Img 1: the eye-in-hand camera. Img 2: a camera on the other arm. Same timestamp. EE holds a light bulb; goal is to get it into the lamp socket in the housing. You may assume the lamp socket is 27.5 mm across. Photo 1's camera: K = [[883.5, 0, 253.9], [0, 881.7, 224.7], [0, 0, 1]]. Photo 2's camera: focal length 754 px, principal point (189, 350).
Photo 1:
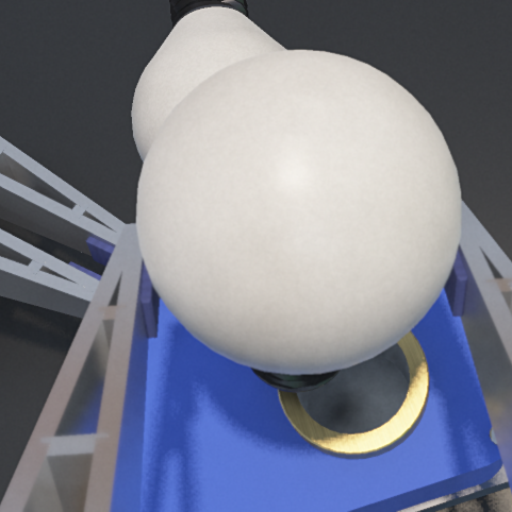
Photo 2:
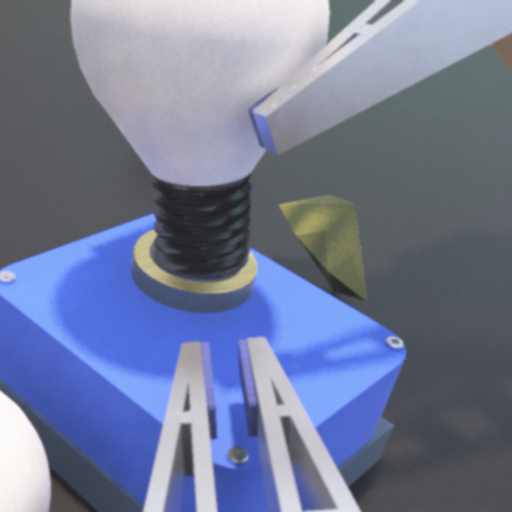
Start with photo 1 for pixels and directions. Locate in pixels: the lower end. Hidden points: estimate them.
(295, 343)
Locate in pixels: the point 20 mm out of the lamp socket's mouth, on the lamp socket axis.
(344, 353)
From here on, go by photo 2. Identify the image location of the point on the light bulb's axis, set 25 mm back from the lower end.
(201, 169)
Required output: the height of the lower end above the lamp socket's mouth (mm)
7.7
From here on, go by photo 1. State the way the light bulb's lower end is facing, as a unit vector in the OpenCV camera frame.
[0.03, 0.51, 0.86]
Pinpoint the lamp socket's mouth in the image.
(351, 376)
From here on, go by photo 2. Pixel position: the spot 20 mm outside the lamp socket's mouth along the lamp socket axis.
(207, 193)
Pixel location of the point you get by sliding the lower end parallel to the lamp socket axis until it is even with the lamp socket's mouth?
(198, 282)
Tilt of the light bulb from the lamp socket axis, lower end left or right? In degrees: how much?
9.8 degrees right
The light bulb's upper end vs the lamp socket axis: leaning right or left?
left
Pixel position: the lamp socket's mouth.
(196, 256)
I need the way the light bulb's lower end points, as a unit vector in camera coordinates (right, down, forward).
[0.02, 0.83, 0.56]
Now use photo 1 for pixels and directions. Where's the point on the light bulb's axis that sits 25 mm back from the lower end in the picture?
(296, 296)
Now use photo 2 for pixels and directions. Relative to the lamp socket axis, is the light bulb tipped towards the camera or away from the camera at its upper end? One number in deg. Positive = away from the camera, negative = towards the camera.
+3.0
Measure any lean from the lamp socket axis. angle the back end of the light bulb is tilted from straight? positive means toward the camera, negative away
-3.0°
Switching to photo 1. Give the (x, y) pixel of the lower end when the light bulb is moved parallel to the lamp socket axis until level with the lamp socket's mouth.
(299, 352)
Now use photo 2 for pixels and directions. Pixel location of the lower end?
(202, 258)
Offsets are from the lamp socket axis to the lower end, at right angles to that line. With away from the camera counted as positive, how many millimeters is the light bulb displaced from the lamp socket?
-13.9 mm
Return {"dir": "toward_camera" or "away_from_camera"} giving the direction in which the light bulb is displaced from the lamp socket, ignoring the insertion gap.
{"dir": "toward_camera"}
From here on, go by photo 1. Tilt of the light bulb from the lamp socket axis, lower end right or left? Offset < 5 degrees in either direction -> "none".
left
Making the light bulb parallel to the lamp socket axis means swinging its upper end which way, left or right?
left
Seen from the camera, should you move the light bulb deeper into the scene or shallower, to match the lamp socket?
Shallower
